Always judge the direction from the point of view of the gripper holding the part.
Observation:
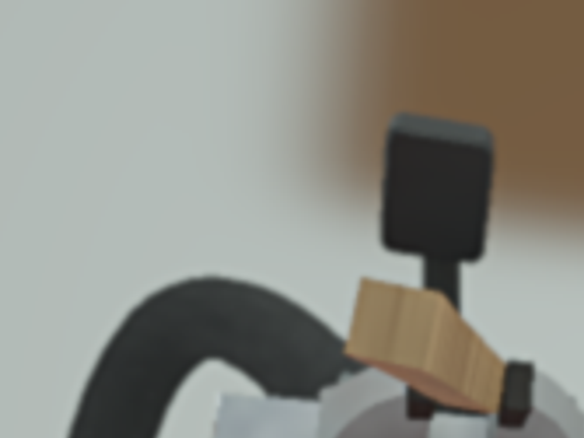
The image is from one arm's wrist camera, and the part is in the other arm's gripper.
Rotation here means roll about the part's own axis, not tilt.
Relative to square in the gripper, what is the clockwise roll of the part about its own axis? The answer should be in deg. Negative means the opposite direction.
-7
